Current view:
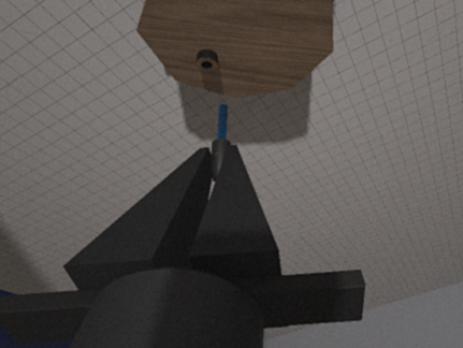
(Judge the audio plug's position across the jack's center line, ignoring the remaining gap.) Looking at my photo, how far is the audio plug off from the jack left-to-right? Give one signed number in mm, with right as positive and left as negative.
+12 mm
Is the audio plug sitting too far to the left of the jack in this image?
No
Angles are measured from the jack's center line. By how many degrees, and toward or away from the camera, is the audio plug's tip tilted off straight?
2 degrees, away from the camera.
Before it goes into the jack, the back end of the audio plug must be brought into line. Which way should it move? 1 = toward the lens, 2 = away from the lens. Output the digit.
2
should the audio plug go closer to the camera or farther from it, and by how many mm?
closer to the camera, 39 mm
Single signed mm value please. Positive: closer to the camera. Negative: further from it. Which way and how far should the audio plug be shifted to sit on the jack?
39
